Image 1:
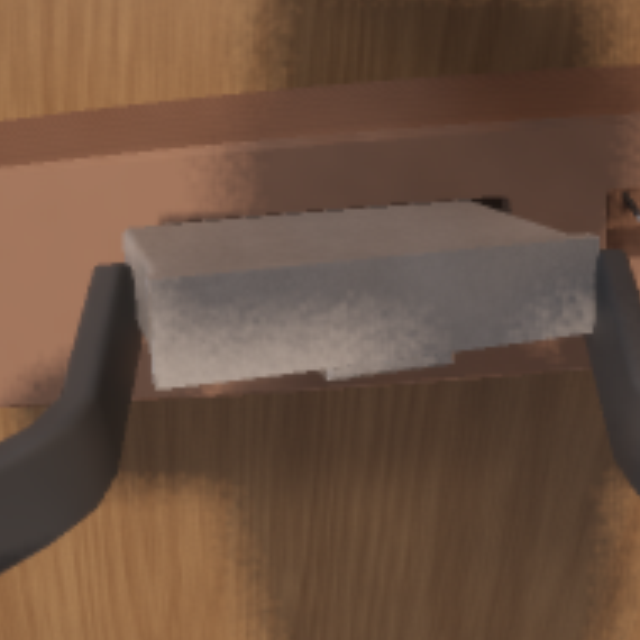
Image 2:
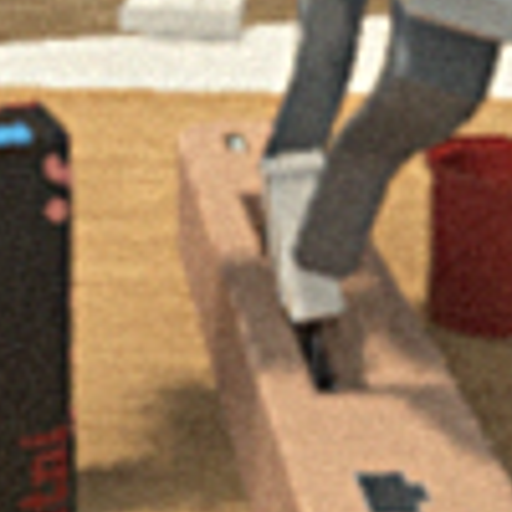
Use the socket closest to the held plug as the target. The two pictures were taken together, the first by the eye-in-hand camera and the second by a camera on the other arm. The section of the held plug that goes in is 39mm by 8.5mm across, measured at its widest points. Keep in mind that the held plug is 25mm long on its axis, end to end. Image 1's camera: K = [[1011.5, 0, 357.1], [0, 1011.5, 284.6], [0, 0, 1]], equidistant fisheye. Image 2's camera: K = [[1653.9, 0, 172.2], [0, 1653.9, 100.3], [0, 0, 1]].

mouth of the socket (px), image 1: [341, 244]
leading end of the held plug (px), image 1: [306, 251]
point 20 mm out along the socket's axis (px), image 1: [335, 320]
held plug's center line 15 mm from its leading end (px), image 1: [352, 281]
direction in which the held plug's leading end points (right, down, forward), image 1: [-0.33, -0.22, 0.92]
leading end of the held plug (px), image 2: [310, 305]
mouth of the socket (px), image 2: [320, 338]
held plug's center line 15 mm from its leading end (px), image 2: [295, 217]
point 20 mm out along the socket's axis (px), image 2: [324, 230]
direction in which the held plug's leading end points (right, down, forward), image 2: [0.16, 0.99, -0.03]
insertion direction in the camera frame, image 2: [-0.01, 0.95, 0.31]
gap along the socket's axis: 7.9 mm
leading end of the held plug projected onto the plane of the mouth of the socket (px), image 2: [308, 347]
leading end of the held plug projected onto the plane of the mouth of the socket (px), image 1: [310, 225]
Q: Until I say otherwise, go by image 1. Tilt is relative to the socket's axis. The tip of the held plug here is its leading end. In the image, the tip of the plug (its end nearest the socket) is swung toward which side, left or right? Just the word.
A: left
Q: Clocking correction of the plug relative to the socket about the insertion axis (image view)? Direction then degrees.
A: CCW 5.4 deg
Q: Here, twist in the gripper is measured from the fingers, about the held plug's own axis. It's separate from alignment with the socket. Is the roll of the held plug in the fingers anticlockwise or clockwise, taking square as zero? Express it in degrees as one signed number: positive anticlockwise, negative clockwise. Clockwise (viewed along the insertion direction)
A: -0.4
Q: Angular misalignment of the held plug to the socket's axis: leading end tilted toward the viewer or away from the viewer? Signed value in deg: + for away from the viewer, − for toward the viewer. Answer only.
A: 12.5
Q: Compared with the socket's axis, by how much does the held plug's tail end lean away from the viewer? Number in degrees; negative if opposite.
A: -12.5
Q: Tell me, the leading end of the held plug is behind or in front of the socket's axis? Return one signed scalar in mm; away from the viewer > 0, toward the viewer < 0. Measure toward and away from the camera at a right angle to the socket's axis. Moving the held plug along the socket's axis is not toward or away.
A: -1.9
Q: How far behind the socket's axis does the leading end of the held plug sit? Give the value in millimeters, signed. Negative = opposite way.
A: -1.9
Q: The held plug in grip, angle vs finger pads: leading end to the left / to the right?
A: left
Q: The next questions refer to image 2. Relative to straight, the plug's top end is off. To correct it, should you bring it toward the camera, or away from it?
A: toward
